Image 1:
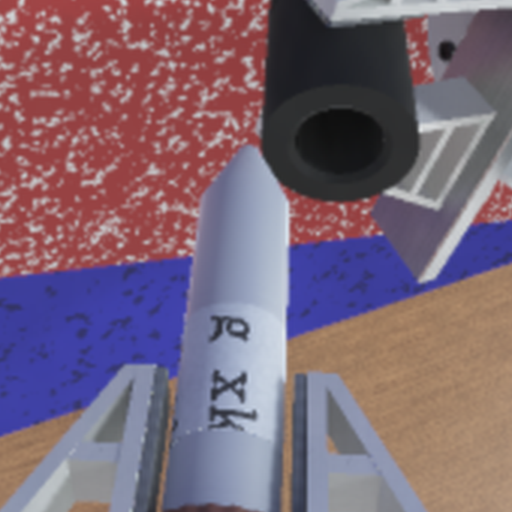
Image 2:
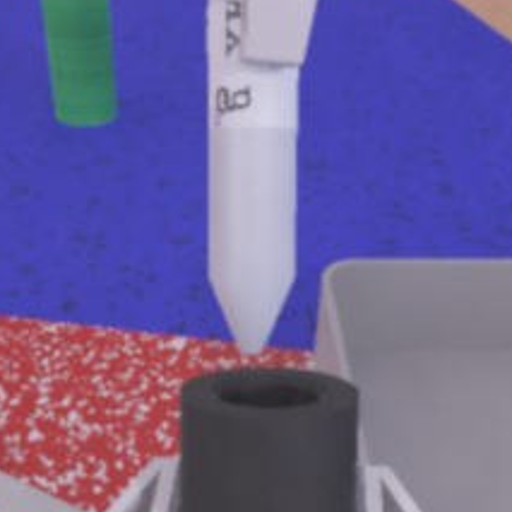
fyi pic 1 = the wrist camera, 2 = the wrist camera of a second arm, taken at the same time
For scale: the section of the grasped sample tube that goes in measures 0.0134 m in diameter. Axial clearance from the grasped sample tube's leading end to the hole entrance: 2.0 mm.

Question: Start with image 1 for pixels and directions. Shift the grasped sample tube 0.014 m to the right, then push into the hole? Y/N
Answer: Yes. It's already straight, so go ahead.
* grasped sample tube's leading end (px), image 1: [248, 152]
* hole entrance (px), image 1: [339, 146]
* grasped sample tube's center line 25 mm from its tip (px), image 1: [239, 275]
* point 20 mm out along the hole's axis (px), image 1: [343, 240]
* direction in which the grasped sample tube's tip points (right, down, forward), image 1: [0.06, -0.66, 0.75]
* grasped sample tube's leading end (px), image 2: [251, 351]
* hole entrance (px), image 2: [269, 389]
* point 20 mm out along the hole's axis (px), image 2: [272, 248]
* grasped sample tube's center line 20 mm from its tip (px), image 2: [252, 226]
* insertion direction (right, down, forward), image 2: [-0.02, 0.99, 0.14]
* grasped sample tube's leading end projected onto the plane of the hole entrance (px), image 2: [250, 364]
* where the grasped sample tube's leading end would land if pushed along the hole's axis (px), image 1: [249, 144]

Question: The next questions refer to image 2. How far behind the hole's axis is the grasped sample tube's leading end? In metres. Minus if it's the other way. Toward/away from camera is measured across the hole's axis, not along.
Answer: 0.014

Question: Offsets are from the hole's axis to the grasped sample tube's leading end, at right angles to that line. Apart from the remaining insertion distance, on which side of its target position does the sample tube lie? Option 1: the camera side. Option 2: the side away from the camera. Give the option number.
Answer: 2
